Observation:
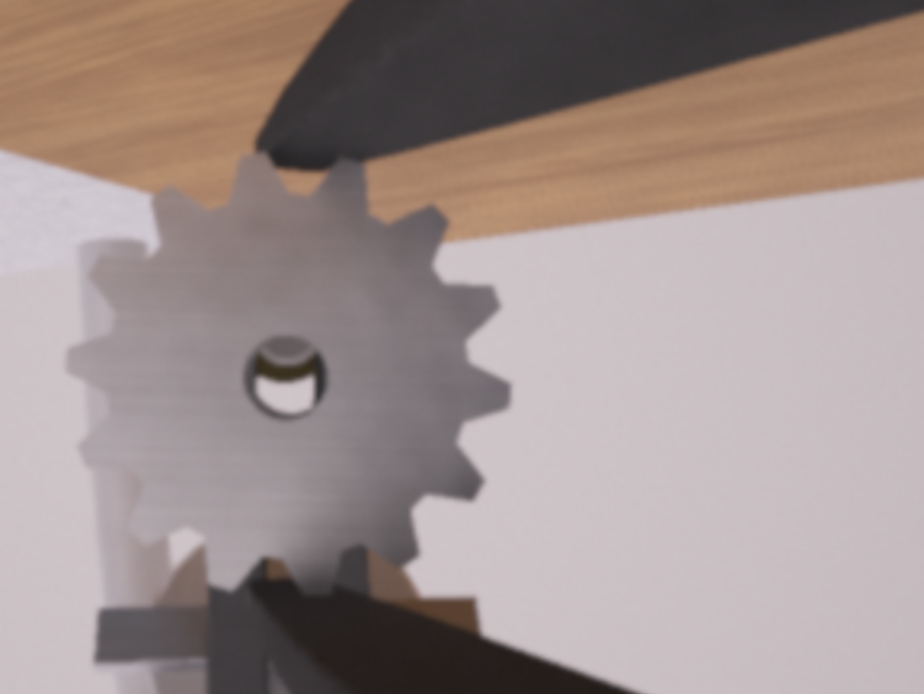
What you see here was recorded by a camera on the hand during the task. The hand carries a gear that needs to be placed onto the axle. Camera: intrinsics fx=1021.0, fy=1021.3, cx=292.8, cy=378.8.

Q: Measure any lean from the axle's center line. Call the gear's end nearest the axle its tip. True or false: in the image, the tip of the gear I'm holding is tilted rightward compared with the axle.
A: True
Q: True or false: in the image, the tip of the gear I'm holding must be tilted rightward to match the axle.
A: False
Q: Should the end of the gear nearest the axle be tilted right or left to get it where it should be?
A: left
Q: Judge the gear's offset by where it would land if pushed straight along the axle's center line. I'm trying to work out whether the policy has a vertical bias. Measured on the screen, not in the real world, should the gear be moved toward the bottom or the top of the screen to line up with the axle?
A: Top
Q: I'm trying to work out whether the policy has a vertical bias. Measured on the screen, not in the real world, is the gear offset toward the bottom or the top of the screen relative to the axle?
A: Bottom
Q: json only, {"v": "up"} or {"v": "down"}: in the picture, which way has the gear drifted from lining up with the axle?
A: {"v": "down"}
